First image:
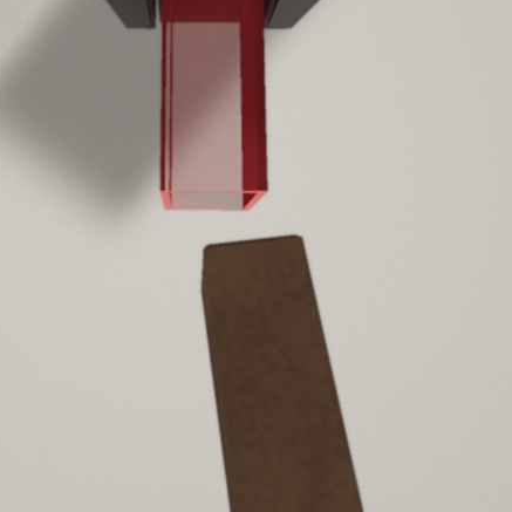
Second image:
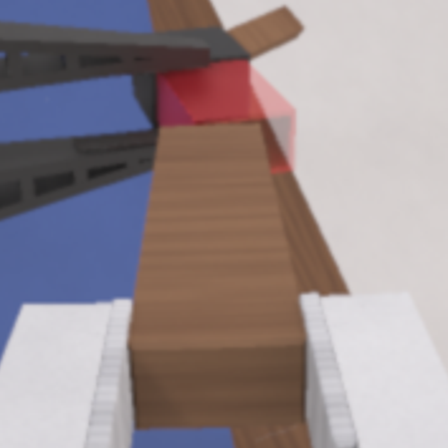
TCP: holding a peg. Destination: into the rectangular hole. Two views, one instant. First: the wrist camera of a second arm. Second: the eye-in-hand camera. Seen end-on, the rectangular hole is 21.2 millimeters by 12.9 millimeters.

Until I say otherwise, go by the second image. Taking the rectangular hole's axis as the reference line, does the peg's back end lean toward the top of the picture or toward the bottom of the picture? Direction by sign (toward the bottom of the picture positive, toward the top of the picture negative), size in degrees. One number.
-7
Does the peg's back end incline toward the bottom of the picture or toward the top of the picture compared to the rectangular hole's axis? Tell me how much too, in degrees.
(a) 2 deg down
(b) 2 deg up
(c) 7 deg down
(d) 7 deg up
d
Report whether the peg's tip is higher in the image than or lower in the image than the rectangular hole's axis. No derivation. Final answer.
Higher
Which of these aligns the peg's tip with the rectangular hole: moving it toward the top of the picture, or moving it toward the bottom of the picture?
Down
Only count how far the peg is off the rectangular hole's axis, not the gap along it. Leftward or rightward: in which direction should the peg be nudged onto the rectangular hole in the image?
Rightward
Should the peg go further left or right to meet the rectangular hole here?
right
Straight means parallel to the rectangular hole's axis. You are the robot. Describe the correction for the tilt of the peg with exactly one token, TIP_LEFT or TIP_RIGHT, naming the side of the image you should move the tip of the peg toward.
TIP_LEFT
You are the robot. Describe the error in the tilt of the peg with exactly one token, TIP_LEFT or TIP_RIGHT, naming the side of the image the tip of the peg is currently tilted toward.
TIP_RIGHT
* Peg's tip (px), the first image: (244, 261)
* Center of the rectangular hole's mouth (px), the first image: (209, 201)
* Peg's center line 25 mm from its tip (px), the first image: (279, 461)
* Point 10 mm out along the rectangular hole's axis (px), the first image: (210, 264)
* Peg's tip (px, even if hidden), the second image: (210, 152)
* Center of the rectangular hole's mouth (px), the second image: (246, 146)
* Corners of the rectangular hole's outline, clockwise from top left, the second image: (200, 126), (290, 115), (289, 166), (201, 178)
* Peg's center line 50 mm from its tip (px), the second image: (214, 246)
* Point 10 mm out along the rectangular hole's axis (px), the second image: (260, 164)
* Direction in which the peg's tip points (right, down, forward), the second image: [-0.03, -0.29, 0.96]
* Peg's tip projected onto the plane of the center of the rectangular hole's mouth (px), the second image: (198, 135)
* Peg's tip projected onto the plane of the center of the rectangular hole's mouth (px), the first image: (243, 191)
